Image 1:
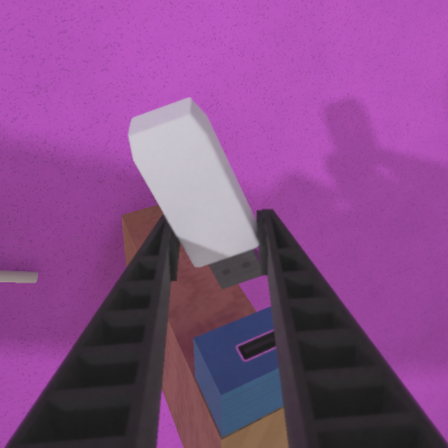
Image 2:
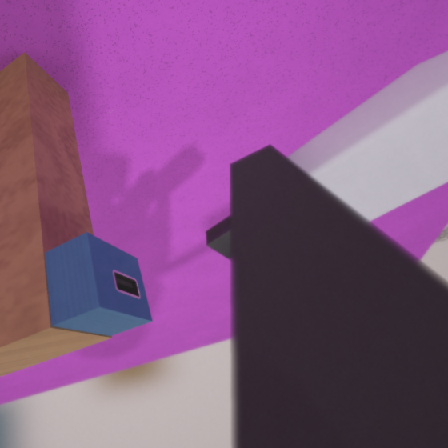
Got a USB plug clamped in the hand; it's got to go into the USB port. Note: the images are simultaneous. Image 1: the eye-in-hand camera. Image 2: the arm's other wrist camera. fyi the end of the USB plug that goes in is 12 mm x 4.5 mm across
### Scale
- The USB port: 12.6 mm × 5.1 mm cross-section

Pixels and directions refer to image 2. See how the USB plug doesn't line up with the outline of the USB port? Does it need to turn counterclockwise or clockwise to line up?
counterclockwise

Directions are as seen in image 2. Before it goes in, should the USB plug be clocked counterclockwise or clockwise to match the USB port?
counterclockwise

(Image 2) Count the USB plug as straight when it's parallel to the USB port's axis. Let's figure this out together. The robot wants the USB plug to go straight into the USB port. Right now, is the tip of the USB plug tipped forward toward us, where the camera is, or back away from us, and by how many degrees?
Back away from us, 19.9 degrees.

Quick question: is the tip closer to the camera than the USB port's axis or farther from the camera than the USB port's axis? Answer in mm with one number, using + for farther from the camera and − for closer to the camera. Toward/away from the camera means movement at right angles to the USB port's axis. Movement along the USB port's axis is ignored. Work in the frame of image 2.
-8.2

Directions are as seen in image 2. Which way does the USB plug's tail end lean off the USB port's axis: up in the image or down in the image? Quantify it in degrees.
Up, 7.9°

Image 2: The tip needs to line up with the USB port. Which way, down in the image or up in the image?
Up

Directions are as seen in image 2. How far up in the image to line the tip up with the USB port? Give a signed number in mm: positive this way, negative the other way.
1.1

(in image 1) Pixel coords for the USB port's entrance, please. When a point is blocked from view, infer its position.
(260, 345)

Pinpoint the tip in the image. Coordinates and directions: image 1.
(243, 275)

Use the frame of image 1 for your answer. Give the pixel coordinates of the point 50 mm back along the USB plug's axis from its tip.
(166, 128)

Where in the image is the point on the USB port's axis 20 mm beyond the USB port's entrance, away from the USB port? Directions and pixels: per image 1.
(260, 288)

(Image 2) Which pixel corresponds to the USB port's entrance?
(127, 284)

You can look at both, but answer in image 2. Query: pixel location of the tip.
(224, 250)

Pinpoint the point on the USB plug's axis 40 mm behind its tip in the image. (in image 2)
(407, 140)

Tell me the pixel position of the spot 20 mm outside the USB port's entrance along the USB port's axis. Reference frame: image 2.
(190, 258)

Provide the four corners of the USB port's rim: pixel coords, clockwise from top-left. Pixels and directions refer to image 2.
(113, 271), (135, 280), (139, 297), (117, 289)

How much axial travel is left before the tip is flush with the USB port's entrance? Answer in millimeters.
30.4 mm

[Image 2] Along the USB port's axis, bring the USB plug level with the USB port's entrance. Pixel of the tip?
(116, 293)

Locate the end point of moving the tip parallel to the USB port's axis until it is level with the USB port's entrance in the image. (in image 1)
(244, 365)
